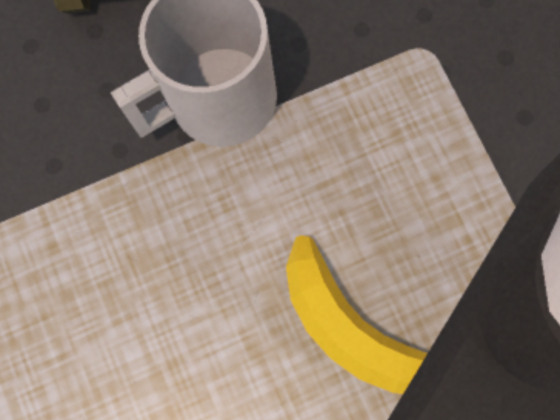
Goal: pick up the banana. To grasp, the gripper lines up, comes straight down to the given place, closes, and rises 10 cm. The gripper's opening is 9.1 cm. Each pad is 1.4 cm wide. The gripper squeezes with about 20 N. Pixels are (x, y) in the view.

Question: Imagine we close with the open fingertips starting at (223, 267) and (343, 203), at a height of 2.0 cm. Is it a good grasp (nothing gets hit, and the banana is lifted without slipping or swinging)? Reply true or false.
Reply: false
